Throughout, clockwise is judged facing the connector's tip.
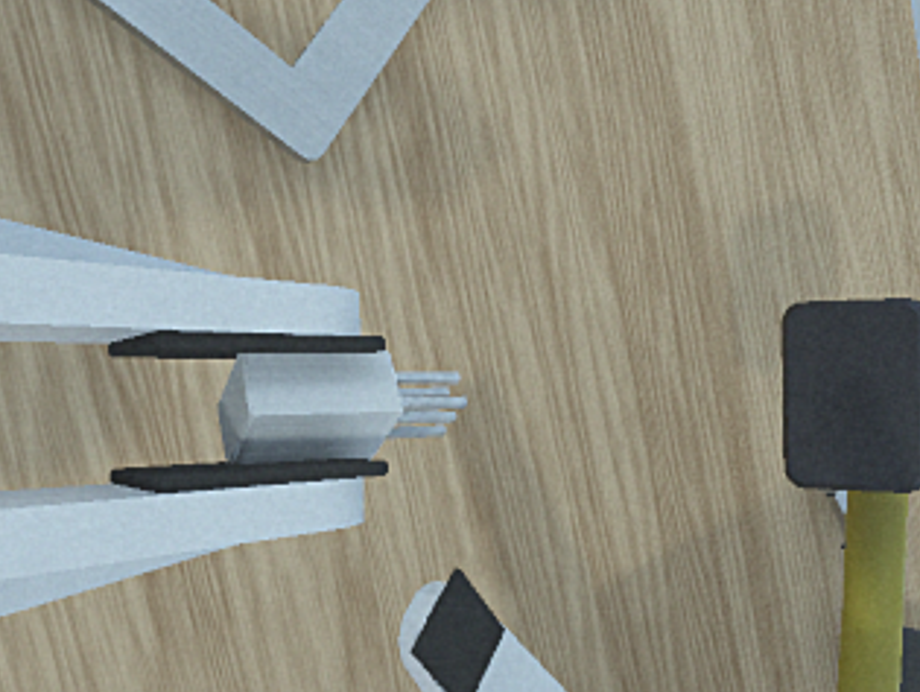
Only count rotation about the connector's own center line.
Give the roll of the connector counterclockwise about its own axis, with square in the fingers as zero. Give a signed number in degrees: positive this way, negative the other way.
-31
